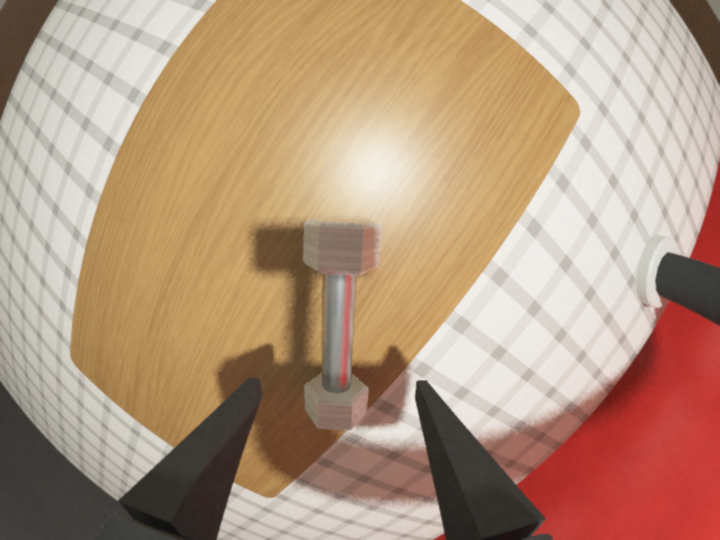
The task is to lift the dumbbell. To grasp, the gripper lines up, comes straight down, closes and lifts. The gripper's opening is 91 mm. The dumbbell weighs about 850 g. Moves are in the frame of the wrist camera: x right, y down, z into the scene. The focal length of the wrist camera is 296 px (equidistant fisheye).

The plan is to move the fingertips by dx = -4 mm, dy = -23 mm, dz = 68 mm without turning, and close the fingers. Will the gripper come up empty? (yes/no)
no

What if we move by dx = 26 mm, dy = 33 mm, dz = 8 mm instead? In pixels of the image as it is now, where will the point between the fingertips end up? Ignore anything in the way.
[379, 431]

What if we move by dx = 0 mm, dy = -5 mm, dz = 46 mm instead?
[341, 358]

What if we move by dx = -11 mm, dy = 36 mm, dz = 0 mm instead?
[320, 440]

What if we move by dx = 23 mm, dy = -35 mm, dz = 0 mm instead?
[377, 331]

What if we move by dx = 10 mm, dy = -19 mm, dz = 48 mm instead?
[355, 340]

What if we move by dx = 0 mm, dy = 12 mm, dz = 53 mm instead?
[342, 377]

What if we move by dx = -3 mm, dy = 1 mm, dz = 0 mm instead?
[331, 392]

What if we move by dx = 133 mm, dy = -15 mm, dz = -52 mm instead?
[597, 376]
